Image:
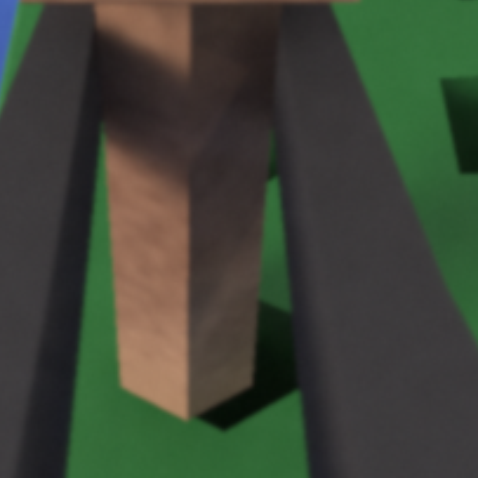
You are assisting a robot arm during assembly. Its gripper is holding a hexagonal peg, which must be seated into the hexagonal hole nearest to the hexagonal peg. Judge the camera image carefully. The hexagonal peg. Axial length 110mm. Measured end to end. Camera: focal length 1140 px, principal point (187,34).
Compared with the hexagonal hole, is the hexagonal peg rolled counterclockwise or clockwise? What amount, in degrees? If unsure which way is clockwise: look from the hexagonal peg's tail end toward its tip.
counterclockwise, 2°

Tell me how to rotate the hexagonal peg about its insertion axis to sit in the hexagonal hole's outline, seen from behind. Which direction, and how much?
Clockwise, 2 degrees

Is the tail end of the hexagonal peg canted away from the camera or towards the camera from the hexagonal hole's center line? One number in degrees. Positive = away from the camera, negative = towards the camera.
-2

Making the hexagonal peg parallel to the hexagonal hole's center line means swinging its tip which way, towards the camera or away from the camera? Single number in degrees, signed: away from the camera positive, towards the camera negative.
-2
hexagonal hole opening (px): (223,354)
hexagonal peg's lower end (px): (185,352)
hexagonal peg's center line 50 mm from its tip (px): (187,104)
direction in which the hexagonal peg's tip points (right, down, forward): [0.00, 0.74, 0.68]
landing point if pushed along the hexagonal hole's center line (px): (186,357)
